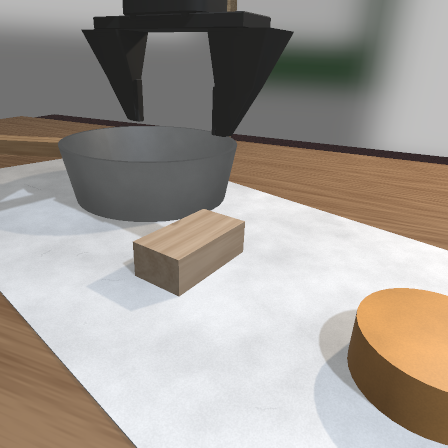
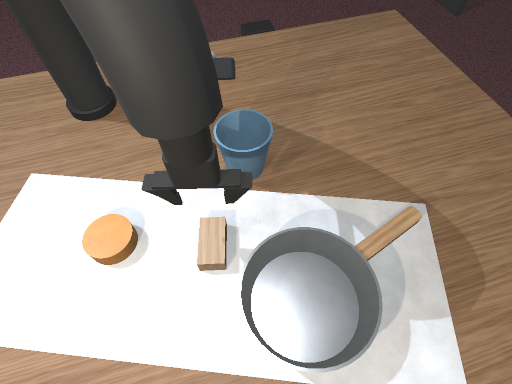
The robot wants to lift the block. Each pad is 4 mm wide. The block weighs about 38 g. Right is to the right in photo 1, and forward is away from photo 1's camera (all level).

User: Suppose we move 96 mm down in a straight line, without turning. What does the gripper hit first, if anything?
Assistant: The cup
